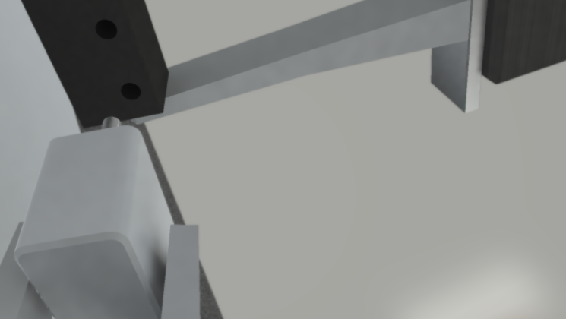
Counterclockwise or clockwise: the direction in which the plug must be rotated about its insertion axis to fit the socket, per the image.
counterclockwise
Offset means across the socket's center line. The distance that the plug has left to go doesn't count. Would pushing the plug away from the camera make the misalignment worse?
Yes
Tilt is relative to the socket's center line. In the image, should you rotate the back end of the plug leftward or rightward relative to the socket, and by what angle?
Leftward, 2°
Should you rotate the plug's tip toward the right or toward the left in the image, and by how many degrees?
Toward the right, 2°
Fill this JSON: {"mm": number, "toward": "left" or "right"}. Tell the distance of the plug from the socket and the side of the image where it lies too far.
{"mm": 6.7, "toward": "right"}
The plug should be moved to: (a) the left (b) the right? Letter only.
a
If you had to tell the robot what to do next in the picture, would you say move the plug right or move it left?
I'd say move it left.
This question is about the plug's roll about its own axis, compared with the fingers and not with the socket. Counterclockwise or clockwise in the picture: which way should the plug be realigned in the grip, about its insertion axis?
clockwise
